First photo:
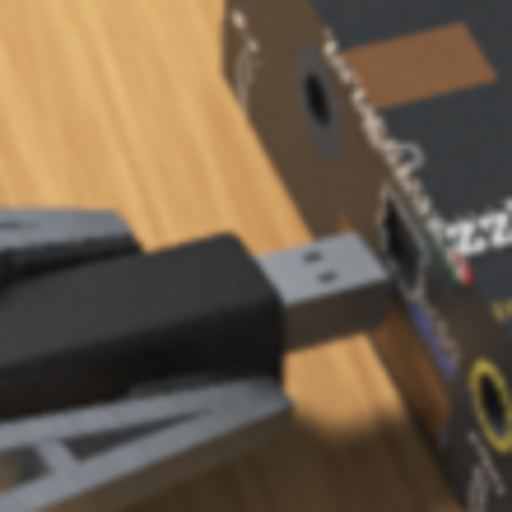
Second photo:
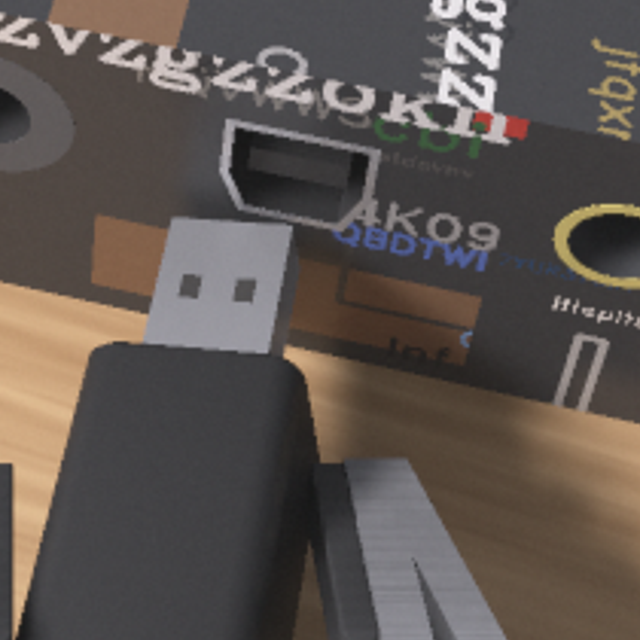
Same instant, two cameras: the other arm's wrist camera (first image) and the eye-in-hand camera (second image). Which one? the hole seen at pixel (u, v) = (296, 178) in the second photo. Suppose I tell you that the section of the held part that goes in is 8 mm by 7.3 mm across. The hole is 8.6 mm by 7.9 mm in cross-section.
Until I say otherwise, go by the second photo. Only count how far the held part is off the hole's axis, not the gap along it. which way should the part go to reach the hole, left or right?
right
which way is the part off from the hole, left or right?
left
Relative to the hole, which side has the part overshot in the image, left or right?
Left
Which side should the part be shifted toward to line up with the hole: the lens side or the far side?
the lens side
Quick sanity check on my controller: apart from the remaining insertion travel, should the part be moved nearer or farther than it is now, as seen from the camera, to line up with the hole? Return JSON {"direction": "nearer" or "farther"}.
{"direction": "nearer"}
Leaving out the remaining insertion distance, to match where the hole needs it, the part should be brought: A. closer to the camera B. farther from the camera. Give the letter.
A
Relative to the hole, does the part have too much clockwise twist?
No.
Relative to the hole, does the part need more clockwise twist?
Yes.
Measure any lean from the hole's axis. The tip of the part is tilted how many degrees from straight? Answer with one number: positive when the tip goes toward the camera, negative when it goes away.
-2°
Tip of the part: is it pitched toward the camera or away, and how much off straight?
Away, 2°
